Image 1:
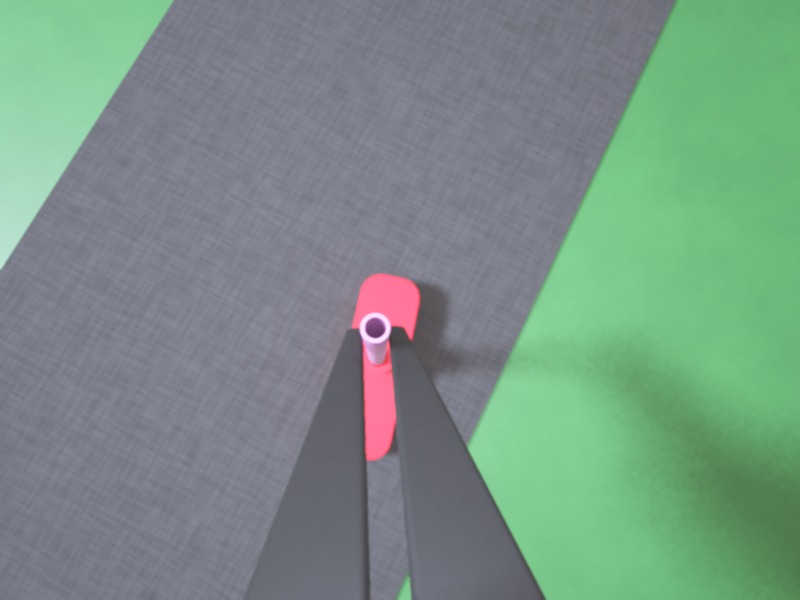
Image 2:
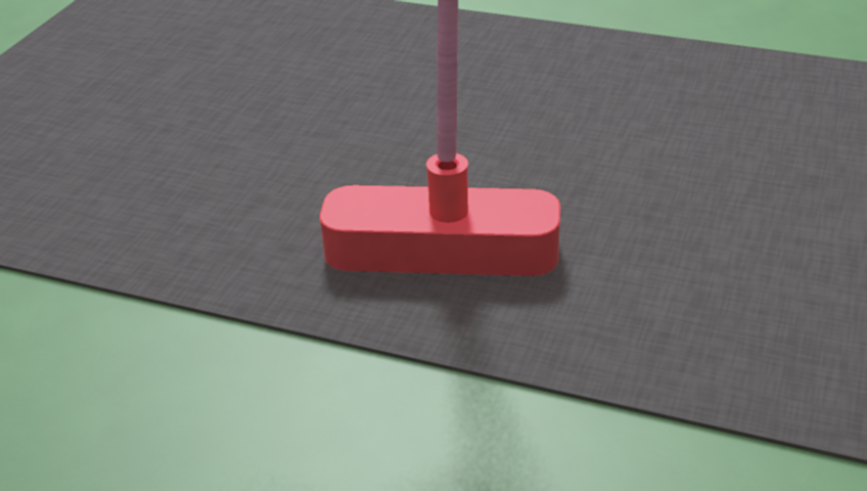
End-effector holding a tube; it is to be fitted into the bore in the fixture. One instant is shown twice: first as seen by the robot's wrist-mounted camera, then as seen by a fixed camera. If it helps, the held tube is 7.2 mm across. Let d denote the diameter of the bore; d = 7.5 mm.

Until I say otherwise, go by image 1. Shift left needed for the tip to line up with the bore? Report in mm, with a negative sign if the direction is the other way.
-0.7
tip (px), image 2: (446, 156)
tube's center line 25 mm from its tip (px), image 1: (376, 352)
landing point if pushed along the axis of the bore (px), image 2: (446, 162)
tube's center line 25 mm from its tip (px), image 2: (447, 97)
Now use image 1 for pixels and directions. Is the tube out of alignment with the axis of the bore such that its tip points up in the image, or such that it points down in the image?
down
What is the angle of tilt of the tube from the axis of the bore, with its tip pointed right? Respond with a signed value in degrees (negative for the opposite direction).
-1
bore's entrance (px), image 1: (378, 356)
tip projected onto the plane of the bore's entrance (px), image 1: (377, 357)
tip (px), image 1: (377, 356)
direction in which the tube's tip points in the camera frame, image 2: [0.00, 0.79, 0.61]
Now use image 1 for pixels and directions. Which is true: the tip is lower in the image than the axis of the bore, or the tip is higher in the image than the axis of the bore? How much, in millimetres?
0.0 mm
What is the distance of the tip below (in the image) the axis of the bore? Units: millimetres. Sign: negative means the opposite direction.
0.0
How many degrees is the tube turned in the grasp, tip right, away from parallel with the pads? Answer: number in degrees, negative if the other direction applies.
0
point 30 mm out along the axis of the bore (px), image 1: (377, 354)
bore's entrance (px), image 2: (447, 163)
